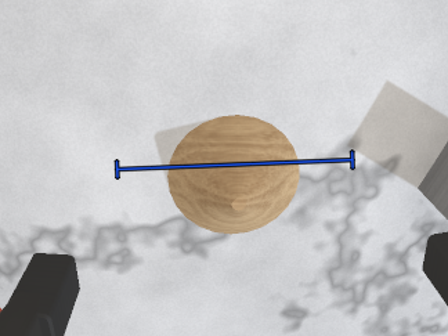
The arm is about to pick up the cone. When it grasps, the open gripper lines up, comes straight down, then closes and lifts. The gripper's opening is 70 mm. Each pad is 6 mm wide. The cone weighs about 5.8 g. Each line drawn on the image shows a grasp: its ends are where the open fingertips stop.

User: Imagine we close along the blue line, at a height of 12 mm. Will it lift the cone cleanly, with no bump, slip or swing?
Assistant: No
